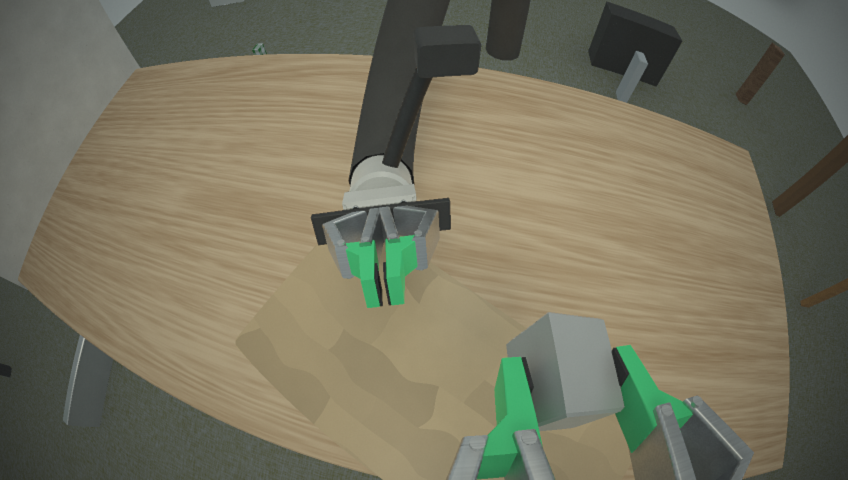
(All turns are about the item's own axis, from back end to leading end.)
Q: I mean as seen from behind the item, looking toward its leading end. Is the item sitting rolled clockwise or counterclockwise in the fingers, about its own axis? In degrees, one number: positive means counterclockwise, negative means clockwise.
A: -20

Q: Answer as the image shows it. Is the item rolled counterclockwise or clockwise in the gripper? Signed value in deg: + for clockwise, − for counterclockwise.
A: 20

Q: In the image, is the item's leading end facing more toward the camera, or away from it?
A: away
